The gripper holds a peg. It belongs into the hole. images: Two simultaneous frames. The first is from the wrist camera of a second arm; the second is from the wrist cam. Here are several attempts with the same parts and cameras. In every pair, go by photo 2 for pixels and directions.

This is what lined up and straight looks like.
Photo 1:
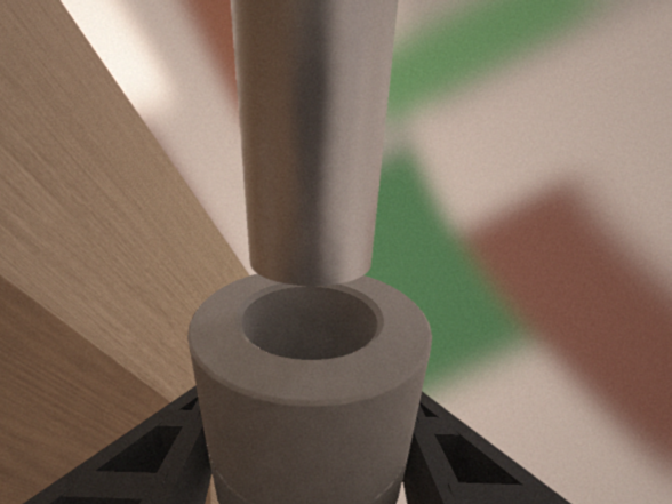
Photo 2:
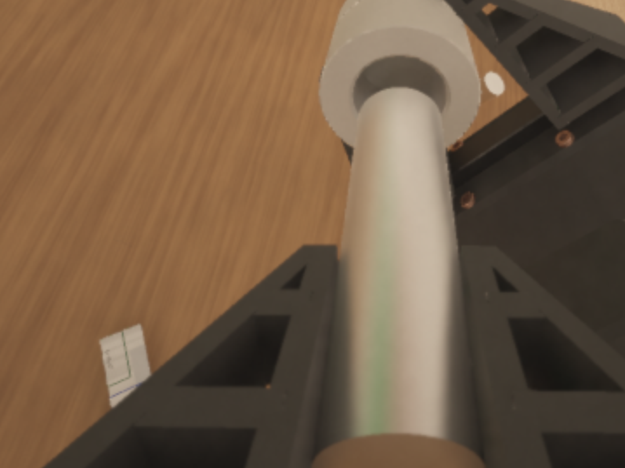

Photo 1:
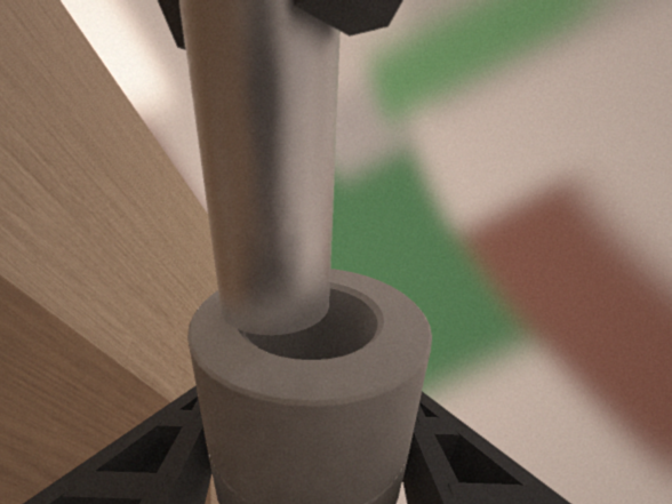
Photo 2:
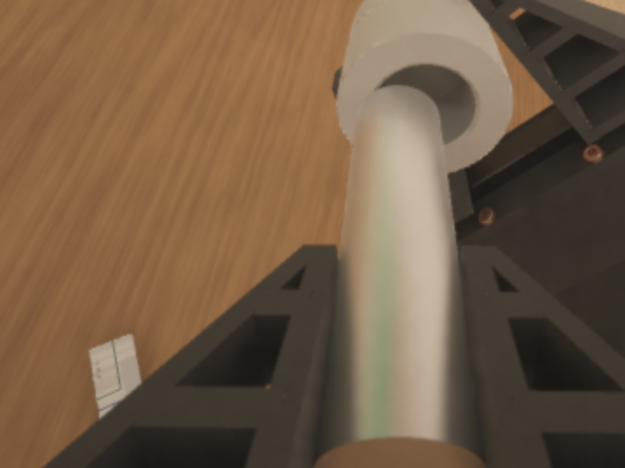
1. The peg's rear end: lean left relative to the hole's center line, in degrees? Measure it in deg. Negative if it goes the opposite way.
-0.5
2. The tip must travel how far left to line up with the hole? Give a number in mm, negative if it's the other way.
-6
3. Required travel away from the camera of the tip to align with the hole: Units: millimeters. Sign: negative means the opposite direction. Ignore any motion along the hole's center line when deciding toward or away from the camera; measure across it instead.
-2
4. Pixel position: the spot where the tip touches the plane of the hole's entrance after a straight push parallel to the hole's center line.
[397, 119]
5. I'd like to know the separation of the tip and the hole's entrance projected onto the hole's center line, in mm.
0 mm
